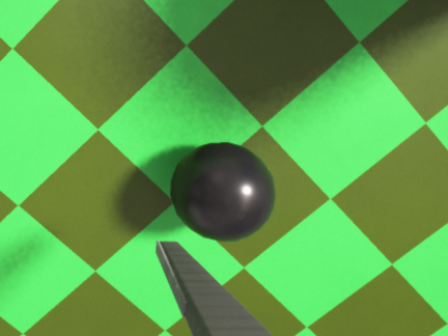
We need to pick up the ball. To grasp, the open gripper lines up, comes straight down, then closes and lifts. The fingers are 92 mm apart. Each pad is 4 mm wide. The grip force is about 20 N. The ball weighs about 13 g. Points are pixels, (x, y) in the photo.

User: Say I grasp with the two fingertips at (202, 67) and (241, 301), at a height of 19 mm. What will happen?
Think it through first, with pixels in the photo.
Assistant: Way in: clear.
The fingers overlap it by 15 mm from their tips.
Width at the pads: 33 mm
Once gripped, the pads press on it about 10° from head-on.
Weight: about 13 g
Center of mass: (221, 191), 0 mm horizontally from the middle of where it's gripped
The pads can hold that.
Answer: It's held firmly, and lifts cleanly.
